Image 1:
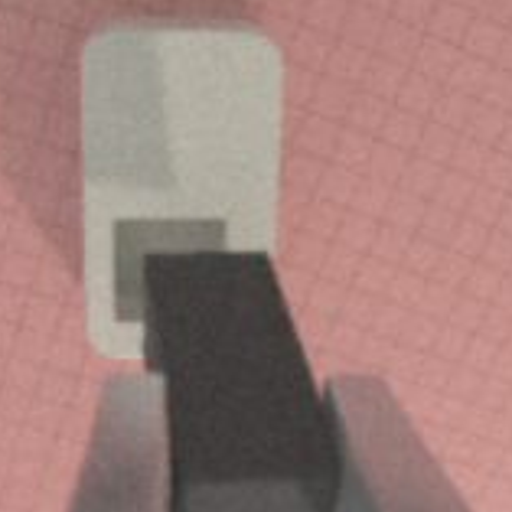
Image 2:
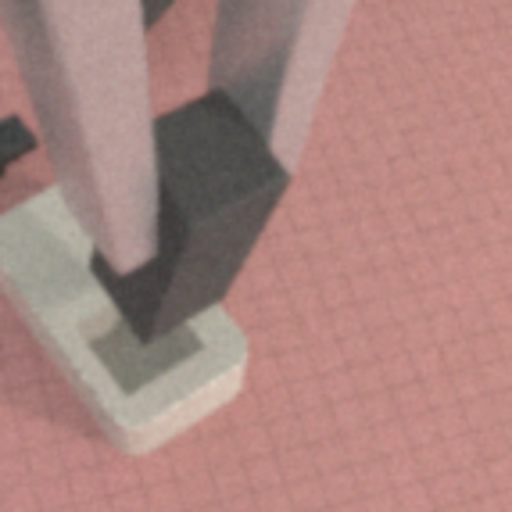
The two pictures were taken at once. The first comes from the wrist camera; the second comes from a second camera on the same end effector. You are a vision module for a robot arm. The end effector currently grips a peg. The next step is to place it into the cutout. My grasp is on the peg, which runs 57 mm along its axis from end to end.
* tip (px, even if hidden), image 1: (202, 300)
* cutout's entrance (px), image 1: (169, 271)
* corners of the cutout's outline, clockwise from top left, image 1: (112, 218), (227, 218), (223, 322), (113, 322)
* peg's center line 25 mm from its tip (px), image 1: (223, 387)
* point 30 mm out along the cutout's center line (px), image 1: (174, 339)
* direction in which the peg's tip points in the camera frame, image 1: [-0.08, -0.64, 0.77]
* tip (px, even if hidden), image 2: (155, 285)
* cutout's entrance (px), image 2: (139, 336)
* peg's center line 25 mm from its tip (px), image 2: (175, 234)
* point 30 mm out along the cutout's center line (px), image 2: (137, 271)
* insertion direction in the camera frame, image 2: [-0.01, 0.35, 0.94]
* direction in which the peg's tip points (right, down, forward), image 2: [-0.17, 0.26, 0.95]
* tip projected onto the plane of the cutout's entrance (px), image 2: (155, 320)
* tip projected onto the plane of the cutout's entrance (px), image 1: (197, 265)
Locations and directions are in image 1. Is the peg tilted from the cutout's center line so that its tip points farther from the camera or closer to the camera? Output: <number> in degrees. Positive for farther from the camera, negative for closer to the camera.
-10
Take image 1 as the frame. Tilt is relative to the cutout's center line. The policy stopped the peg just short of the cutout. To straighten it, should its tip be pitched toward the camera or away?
Its tip should be pitched away from the camera.
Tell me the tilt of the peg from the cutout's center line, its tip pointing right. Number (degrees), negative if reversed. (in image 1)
-3
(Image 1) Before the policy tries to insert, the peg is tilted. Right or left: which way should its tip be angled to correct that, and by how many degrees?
Right, 3 degrees
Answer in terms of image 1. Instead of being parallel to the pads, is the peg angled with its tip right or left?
left
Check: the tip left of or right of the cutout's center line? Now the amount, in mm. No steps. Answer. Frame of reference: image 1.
5.5 mm right
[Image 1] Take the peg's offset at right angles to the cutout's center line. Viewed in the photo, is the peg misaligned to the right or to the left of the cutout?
Right
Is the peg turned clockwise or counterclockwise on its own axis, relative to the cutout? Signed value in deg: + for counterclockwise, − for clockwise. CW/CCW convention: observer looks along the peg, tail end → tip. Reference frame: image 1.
0
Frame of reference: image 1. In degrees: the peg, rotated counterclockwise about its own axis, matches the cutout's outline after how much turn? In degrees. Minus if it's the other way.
0
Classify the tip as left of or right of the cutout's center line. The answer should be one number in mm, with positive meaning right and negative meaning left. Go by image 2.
3.8
